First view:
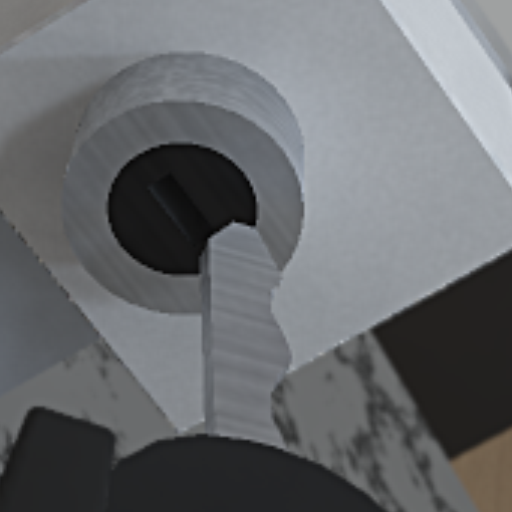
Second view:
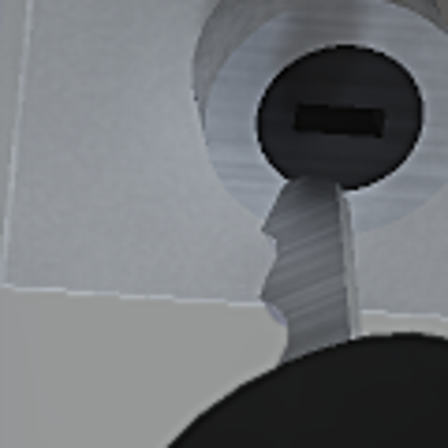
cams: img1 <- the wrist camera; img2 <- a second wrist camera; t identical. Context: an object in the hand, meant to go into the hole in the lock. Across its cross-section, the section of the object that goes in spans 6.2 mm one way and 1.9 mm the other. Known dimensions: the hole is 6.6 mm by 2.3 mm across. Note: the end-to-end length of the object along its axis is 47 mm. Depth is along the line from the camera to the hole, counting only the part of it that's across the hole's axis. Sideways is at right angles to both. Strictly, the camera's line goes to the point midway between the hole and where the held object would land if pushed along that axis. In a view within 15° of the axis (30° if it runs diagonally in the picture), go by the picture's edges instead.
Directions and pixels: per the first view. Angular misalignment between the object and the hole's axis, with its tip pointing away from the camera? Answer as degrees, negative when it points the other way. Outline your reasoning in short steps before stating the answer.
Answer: If it were straight, the object would be seen about 32° from end-on
It's seen about 38° from end-on
Its tail end leans 38 - 32 = 6° away from the camera, so its tip points towards the camera
So: -6
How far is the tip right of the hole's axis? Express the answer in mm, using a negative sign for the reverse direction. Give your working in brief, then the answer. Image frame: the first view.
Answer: Tip at (240, 234), hole at (182, 210)
Gap along the axis ≈ 3.5 mm
Pushed straight in, it lands at (242, 210)
Its miss has a component of 59.7 px right
Scale that way ≈ 12.39 px/mm
Offset = 59.7 / 12.39 = 4.8 mm
So: 4.8
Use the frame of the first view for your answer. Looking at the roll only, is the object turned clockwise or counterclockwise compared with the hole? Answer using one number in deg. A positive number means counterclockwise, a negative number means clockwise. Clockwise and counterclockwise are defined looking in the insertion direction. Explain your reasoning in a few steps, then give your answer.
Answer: Across its tip, its midline runs from (229, 231) to (251, 237)
Matched to the hole, that would run from (234, 226) to (247, 242)
So it's rolled about 35° counterclockwise
So: 35
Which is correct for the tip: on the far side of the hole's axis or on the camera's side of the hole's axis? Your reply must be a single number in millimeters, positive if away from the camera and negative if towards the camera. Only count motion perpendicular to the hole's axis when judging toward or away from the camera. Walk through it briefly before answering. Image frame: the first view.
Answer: The first view: tip at (240, 234), hole at (182, 210)
The second view: tip at (302, 189), hole at (339, 120)
Let g be the gap along the axis, d the offset away from the first view's camera, and s the offset to the right in the first view
s ≈ 4.8 mm
In the first view it looks 1.3 mm out along the axis: 0.52 g + 0.85 d - 0.03 s = 1.3
In the second view it looks 3.9 mm out along the axis: 0.49 g - 0.8 d + 0.35 s = 3.9
Solving: g = 3.7 mm, d = -0.5 mm
So: -0.5
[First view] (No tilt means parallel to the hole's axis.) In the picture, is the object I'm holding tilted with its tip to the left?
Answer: Yes
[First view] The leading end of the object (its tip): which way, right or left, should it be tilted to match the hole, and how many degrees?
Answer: Right, 5°
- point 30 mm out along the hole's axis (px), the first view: (148, 463)
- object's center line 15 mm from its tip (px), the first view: (248, 369)
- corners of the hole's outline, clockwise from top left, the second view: (297, 102), (387, 109), (381, 137), (292, 131)
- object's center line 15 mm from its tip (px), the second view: (308, 300)
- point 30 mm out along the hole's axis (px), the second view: (424, 351)
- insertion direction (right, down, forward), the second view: [0.03, -0.44, 0.90]
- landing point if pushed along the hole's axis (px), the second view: (294, 165)
